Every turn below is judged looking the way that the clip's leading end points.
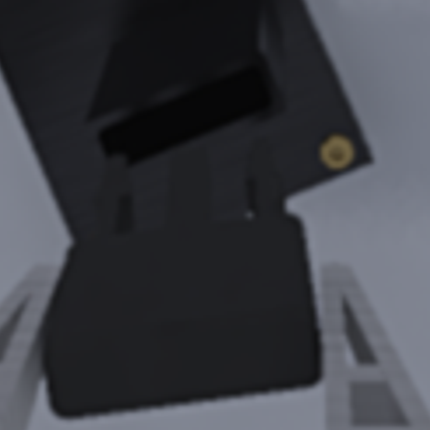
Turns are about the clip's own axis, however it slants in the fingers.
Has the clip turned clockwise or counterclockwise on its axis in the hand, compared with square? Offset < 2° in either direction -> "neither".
counterclockwise
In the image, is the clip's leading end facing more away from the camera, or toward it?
away
